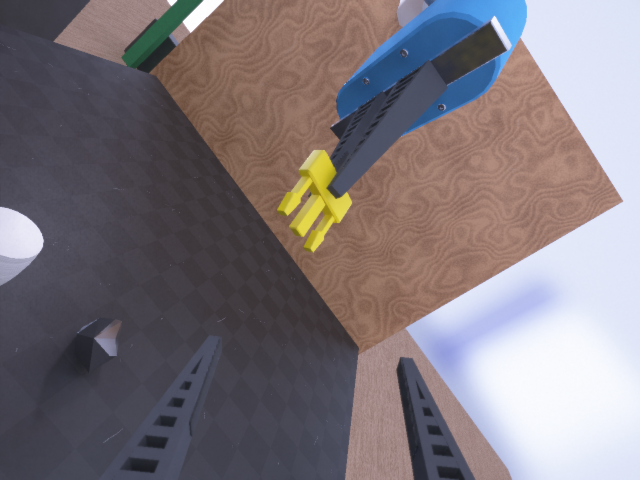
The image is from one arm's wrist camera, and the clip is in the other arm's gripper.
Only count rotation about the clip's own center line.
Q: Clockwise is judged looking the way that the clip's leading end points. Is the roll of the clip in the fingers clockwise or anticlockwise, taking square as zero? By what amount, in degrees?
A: Anticlockwise, 23 deg
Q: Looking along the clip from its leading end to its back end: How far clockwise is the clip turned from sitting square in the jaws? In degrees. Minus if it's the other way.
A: 23
